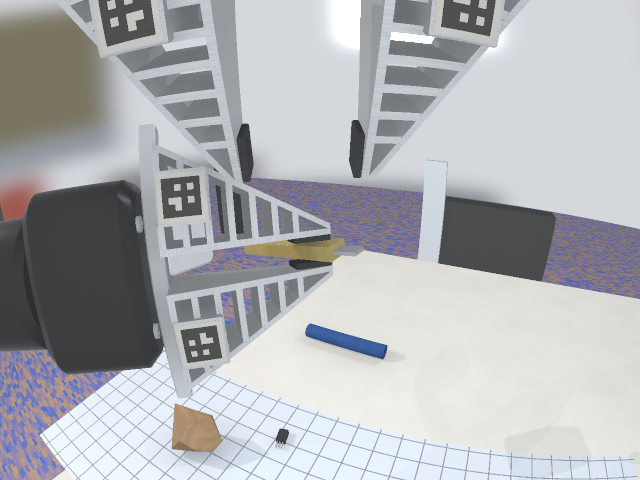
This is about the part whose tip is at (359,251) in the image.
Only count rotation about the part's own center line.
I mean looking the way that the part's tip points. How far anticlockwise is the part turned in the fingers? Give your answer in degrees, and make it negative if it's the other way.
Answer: -12.2
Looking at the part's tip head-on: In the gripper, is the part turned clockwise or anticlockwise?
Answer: anticlockwise
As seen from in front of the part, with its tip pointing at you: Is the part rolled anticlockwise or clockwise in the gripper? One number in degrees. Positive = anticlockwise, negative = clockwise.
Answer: 12.2
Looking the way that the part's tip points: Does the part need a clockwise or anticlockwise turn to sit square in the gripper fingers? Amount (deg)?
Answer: anticlockwise, 12.2 degrees
